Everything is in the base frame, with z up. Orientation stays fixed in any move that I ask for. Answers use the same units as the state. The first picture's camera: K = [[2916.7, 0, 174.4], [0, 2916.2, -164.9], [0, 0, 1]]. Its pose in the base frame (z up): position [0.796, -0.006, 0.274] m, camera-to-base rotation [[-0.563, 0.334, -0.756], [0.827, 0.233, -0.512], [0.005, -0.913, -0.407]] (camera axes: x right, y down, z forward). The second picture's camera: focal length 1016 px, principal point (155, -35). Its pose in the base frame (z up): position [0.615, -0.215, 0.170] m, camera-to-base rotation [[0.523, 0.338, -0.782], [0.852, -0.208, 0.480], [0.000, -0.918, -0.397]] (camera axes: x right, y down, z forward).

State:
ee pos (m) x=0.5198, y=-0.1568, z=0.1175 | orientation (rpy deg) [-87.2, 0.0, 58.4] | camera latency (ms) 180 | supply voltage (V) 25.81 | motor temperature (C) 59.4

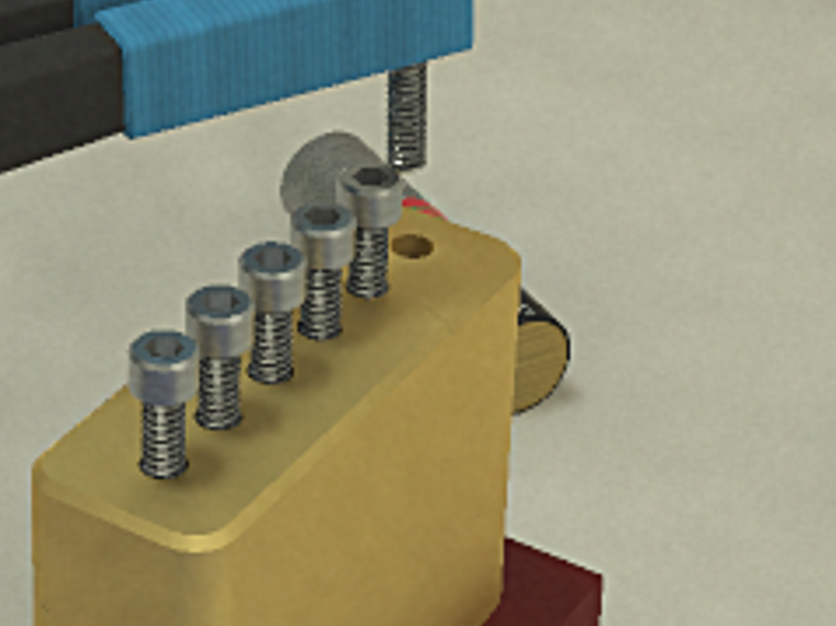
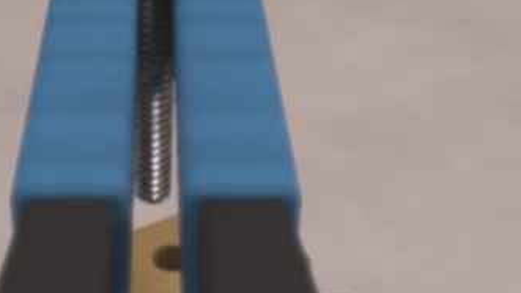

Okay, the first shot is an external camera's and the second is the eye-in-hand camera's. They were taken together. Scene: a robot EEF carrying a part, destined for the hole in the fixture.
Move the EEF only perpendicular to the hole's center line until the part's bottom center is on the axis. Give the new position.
x=0.5213, y=-0.1547, z=0.1175
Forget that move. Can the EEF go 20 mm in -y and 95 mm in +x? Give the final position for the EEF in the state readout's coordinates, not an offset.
x=0.6148, y=-0.1768, z=0.1175
